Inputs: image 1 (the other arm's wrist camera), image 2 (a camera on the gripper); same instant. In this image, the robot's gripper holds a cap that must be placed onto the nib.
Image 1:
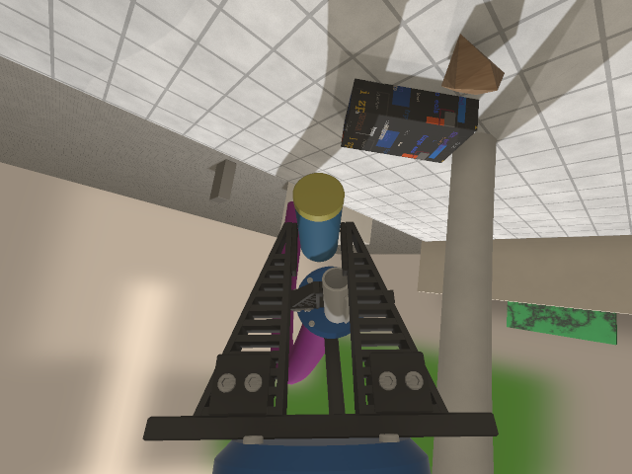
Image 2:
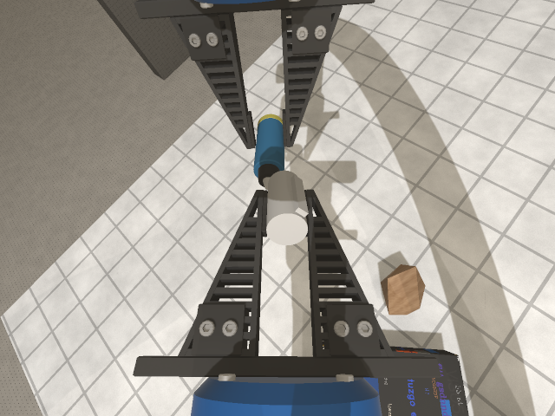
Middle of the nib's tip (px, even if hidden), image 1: (319, 254)
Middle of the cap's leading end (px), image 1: (336, 278)
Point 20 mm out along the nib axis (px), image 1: (319, 267)
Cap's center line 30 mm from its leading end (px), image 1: (337, 306)
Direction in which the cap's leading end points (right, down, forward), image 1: [-0.05, -0.67, -0.74]
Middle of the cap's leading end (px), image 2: (284, 184)
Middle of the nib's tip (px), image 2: (268, 187)
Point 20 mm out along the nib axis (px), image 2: (266, 215)
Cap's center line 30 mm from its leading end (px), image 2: (286, 220)
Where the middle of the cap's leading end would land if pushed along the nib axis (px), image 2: (284, 173)
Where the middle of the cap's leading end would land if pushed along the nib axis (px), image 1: (337, 273)

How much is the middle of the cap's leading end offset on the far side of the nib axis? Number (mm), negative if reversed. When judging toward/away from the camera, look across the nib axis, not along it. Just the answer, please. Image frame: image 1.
-10.0

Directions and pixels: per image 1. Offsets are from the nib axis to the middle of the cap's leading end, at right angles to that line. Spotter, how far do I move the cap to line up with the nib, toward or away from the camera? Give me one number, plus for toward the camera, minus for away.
-10.0 mm

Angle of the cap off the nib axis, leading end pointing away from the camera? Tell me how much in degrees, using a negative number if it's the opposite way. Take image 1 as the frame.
+17

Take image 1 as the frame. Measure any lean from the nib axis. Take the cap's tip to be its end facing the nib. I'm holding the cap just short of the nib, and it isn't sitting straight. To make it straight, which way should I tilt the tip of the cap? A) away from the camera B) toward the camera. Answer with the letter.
B

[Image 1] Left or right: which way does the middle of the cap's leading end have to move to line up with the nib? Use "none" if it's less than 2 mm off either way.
Left

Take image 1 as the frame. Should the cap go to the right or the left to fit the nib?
It should go to the left.
